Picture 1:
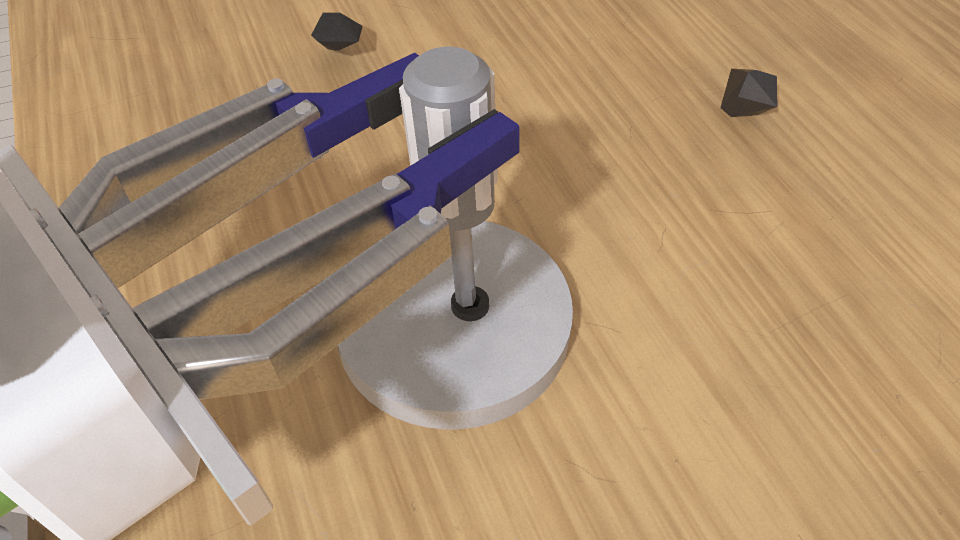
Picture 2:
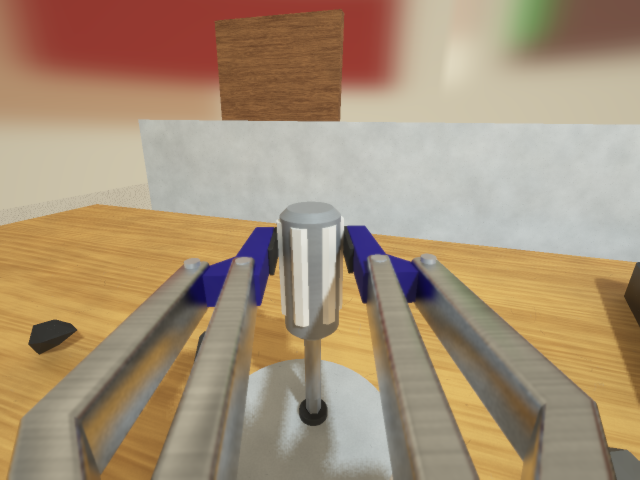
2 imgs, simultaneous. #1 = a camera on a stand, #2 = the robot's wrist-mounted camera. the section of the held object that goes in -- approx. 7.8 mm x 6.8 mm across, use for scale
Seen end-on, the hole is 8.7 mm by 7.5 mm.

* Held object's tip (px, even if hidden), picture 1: (466, 300)
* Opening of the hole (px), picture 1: (470, 299)
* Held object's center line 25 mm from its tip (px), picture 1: (462, 257)
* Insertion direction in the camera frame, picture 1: [0.00, 0.63, 0.77]
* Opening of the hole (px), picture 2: (313, 407)
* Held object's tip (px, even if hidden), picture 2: (313, 408)
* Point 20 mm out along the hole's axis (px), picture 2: (313, 377)
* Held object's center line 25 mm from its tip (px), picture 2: (312, 370)
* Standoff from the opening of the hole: 1.7 mm
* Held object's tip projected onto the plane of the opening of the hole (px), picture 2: (313, 411)
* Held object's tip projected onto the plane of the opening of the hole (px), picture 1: (466, 302)
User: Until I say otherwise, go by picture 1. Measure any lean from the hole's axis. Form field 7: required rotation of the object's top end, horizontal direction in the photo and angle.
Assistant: Right, 2°
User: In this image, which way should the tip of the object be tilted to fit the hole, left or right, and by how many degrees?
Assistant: Left, 2 degrees
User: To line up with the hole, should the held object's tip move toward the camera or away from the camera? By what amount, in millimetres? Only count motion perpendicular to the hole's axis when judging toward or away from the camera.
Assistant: 1.3 mm away
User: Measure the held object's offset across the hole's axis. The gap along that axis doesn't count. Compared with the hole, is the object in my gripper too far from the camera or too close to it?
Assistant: It's too close to the camera.
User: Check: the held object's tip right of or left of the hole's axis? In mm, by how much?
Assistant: 1.5 mm left
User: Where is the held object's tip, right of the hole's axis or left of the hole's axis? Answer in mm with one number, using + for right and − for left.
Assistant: -1.5
